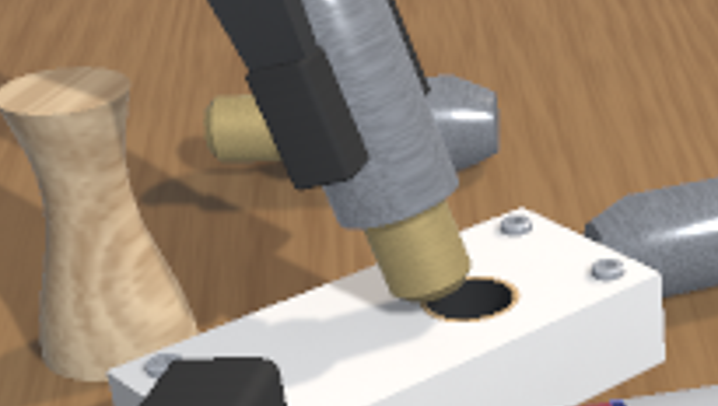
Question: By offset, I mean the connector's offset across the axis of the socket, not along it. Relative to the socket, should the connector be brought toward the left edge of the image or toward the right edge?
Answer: It should be brought toward the right edge.
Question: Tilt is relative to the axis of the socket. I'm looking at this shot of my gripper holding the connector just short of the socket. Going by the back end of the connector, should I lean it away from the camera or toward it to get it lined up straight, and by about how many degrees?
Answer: Toward the camera, 7°
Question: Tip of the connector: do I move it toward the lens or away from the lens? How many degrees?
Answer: Away from the lens, 7°
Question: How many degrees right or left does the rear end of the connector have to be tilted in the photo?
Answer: 14° right.
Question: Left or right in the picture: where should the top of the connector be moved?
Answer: Right
